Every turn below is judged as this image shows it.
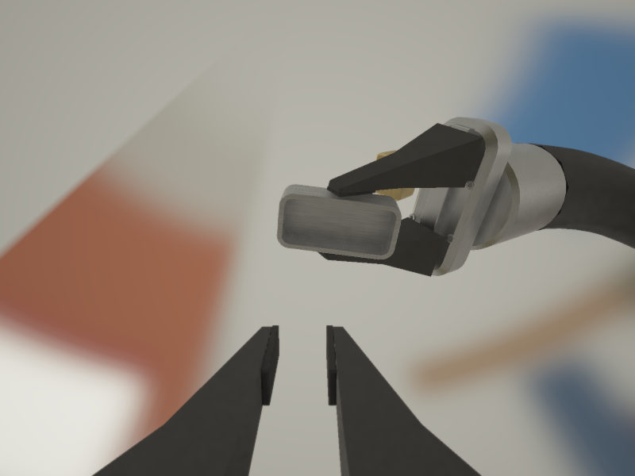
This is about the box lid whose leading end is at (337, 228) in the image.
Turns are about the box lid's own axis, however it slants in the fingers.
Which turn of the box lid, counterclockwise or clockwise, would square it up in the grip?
Clockwise

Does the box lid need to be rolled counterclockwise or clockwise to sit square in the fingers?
Clockwise
